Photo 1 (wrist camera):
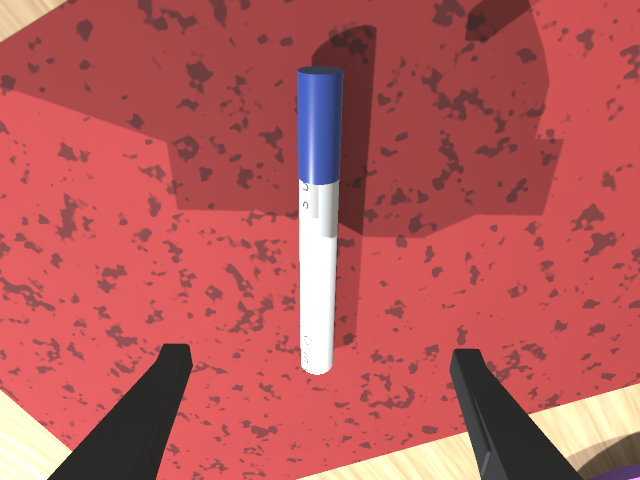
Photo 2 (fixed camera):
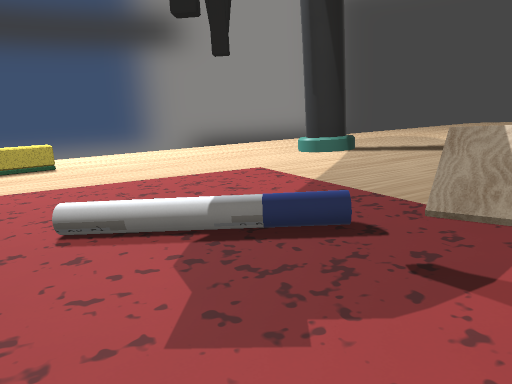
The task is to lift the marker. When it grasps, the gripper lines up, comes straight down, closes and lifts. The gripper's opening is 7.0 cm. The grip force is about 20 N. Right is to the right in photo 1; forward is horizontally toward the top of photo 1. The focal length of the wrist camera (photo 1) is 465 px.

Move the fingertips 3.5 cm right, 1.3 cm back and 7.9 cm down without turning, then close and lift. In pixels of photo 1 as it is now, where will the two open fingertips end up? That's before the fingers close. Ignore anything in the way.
[324, 245] and [487, 248]

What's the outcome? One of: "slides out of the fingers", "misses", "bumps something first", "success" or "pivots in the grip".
bumps something first
